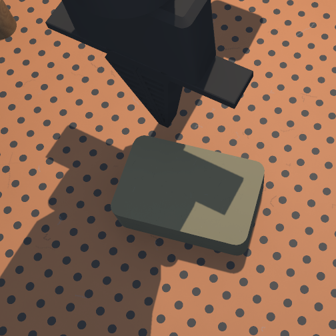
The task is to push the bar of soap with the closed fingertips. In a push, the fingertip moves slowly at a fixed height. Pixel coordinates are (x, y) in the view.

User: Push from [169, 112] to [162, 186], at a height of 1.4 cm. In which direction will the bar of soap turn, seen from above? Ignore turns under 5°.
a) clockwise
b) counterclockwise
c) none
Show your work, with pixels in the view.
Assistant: In the view, it goes mostly down.
The center of mass is at [190, 194].
The push's line passes left of the center of mass.
Pushing down, left of the center of mass, turns it counterclockwise.
Answer: b
